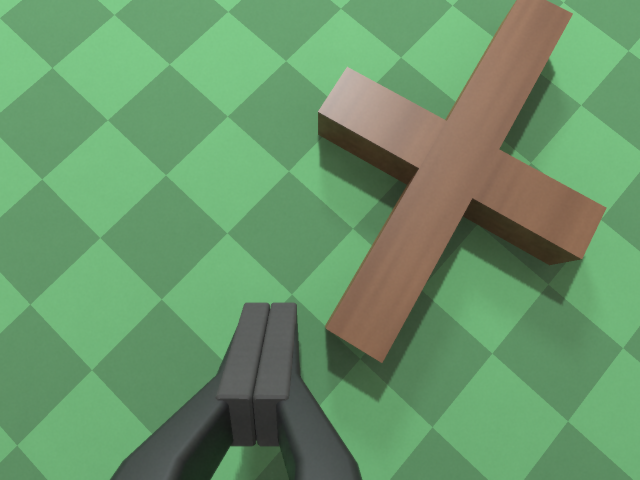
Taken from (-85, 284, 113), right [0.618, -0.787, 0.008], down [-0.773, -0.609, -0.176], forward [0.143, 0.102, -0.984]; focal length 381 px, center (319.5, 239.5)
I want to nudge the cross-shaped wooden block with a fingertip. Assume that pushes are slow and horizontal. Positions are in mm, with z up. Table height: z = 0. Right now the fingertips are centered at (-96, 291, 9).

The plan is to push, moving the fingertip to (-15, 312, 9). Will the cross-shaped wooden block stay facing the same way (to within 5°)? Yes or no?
No

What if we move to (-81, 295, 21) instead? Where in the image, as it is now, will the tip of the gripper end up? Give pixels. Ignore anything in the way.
(291, 265)

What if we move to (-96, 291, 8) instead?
(272, 323)
